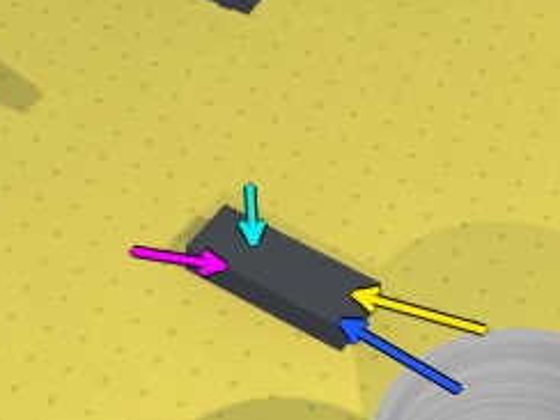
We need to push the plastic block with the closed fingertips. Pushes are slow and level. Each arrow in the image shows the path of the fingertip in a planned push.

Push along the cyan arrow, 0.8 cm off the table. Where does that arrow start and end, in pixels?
From (250, 187) to (253, 242)

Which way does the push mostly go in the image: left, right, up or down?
down

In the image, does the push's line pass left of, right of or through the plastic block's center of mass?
Left of it

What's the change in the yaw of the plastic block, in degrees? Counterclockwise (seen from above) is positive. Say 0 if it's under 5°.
14
